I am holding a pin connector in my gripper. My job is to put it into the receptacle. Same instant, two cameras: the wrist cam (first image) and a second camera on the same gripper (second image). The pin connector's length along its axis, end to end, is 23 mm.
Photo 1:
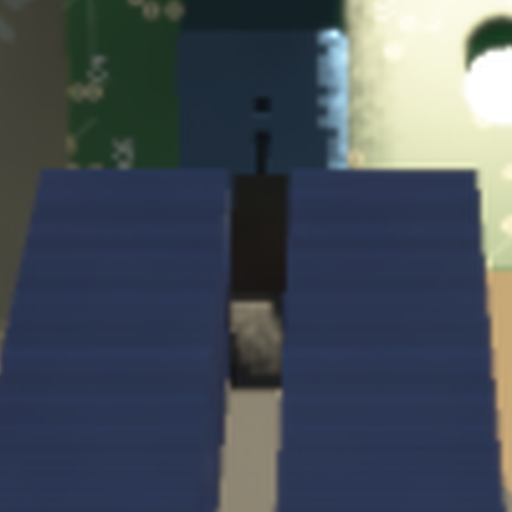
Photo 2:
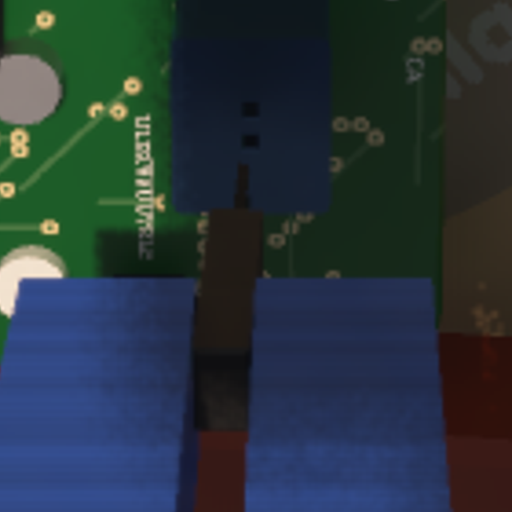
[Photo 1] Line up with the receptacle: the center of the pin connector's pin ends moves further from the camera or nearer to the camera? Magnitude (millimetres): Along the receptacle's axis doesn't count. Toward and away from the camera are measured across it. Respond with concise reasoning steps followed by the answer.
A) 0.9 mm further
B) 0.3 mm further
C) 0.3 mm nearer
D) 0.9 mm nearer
Photo 1: tip at (261, 161), receptacle at (261, 123)
Photo 2: tip at (244, 184), receptacle at (250, 127)
Let g be the gap along the axis, d the offset away from photo 1's camera, and s the offset to the right in photo 1
s ≈ 0.2 mm
In photo 1 it looks 2.5 mm out along the axis: 0.5 g + 0.87 d = 2.5
In photo 2 it looks 3.9 mm out along the axis: 0.46 g - 0.89 d - 0.01 s = 3.9
Solving: g = 6.6 mm, d = -0.9 mm
Final answer: A
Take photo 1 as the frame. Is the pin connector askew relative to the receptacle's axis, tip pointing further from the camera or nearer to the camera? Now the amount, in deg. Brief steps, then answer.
Tip at (261, 161)
20 mm back along its center line: (260, 319)
If it were straight, that would be at (249, 341)
The difference has a component of 21.4 px nearer to the camera
At about 14.92 px/mm, that's 21.4 / 14.92 = 1.4 mm
Its tail end leans asin(1.4 / 20) = 4° that way, so its tip points further from the camera
Final answer: Further, 4°
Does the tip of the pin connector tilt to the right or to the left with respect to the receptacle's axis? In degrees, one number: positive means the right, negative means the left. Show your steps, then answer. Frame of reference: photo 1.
Tip at (261, 161)
20 mm back along its center line: (260, 319)
If it were straight, that would be at (249, 341)
The difference has a component of 9.1 px to the right
At about 16.98 px/mm, that's 9.1 / 16.98 = 0.5 mm
Its tail end leans asin(0.5 / 20) = 1° that way, so its tip points to the left
Final answer: -1
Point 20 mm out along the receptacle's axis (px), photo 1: (249, 290)
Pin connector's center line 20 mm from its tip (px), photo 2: (224, 363)
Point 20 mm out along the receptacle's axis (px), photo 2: (242, 273)
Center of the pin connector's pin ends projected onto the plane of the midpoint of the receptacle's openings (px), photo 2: (247, 138)
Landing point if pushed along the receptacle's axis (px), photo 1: (265, 111)
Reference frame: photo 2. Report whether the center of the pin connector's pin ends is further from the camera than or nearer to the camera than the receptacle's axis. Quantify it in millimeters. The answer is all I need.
Further, 1.0 mm
